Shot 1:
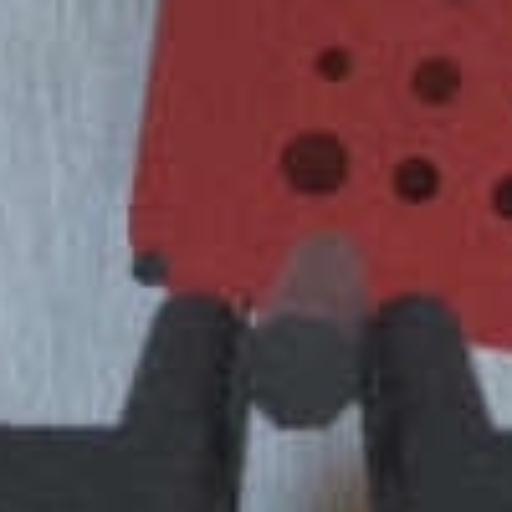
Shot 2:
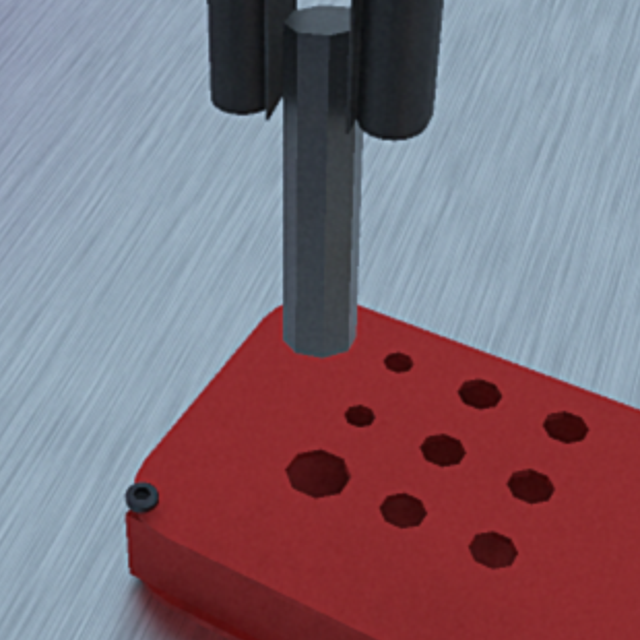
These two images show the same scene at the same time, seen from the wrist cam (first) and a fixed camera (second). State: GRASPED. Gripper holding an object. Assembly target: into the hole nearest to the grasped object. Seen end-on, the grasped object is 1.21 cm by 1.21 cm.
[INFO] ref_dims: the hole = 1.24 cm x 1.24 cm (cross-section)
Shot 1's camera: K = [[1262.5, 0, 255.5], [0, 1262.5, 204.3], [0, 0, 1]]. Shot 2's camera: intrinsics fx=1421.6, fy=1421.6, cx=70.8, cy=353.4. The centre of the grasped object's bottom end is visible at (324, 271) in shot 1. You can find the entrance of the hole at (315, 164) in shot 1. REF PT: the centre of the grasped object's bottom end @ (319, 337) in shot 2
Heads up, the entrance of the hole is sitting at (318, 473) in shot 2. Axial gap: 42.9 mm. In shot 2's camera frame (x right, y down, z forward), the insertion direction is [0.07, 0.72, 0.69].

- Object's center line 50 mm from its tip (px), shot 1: (306, 351)
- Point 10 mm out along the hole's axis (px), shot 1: (317, 178)
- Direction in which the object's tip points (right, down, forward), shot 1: [0.09, -0.12, 0.99]
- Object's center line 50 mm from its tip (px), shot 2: (324, 76)
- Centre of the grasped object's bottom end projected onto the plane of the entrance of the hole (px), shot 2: (308, 493)
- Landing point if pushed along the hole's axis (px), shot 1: (313, 194)

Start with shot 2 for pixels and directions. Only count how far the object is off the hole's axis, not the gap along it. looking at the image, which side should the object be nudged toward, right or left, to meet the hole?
right

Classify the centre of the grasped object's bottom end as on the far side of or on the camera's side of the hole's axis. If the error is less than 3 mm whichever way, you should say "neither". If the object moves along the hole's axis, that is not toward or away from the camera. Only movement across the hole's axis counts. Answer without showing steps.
Camera's side

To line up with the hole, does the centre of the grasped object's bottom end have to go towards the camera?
No

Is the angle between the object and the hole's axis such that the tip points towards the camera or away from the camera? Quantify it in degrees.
Towards, 10 deg

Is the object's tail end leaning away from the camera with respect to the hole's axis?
Yes

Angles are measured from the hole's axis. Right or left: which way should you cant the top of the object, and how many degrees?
Right, 3 degrees

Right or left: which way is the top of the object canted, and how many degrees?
Left, 3 degrees
